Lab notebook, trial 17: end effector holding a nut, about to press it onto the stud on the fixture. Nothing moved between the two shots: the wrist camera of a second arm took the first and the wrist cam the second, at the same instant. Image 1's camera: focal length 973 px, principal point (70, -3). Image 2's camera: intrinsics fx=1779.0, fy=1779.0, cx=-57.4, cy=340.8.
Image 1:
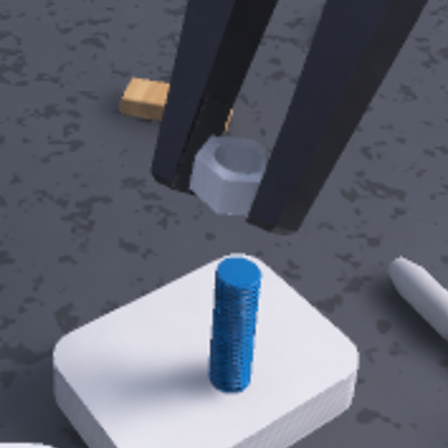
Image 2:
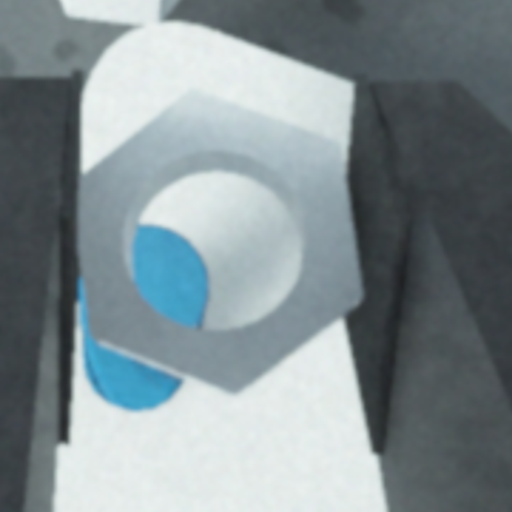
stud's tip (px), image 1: (238, 271)
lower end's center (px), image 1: (231, 192)
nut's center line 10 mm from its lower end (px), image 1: (239, 159)
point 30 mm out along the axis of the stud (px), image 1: (246, 180)
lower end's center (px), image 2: (215, 255)
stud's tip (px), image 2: (144, 284)
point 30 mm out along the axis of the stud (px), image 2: (154, 197)
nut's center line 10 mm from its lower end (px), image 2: (214, 240)
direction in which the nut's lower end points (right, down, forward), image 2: [0.16, 0.06, 0.99]
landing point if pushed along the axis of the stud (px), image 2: (199, 312)
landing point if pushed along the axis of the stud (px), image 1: (226, 258)

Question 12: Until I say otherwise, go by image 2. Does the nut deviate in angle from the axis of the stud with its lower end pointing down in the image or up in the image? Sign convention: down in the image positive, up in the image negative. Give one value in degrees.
-7

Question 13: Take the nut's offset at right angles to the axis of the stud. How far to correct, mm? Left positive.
4.8 mm

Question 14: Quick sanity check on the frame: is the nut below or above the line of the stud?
Below

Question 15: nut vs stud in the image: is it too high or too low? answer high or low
low

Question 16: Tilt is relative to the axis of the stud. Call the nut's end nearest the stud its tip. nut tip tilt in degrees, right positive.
4

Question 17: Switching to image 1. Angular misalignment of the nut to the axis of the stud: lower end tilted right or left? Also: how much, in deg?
left, 7 deg

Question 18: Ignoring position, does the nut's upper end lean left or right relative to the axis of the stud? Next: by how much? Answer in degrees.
right, 7 deg
